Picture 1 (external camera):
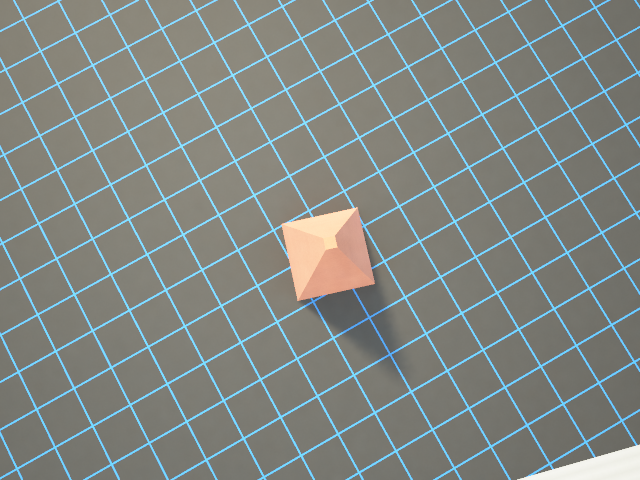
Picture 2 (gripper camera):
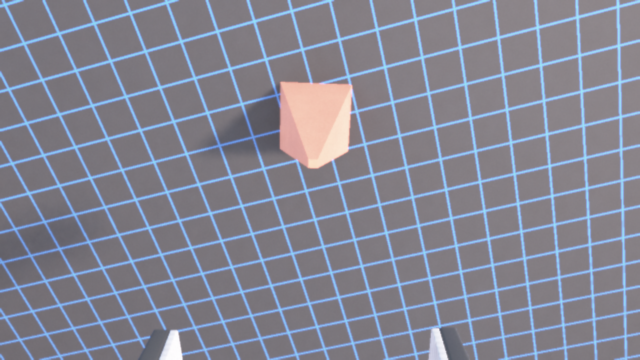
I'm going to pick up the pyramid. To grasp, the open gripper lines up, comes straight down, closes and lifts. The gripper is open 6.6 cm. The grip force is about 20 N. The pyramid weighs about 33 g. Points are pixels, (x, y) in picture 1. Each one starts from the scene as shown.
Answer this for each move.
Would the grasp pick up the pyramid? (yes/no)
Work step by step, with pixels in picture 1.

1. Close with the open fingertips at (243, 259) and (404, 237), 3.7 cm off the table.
Way in: clear.
The fingers overlap it by 2.8 cm from their tips.
Width at the pads: 1.9 cm
Once gripped, the pads press on it about 15° from head-on.
Weight: about 33 g
Center of mass: (328, 251), 0.0 cm horizontally from the middle of where it's gripped
The pads can hold that.
Answer: yes

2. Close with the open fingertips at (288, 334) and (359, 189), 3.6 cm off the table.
Way in: clear.
The fingers overlap it by 3.0 cm from their tips.
Width at the pads: 2.6 cm
Once gripped, the pads press on it about 20° from head-on.
Weight: about 33 g
Center of mass: (328, 251), 0.0 cm horizontally from the middle of where it's gripped
The pads can hold that.
Answer: yes

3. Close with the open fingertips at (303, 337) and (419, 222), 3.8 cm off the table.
Way in: clear.
The fingers overlap it by 1.0 cm from their tips.
They meet a corner or a slope.
That's too steep for friction to hold.
Answer: no
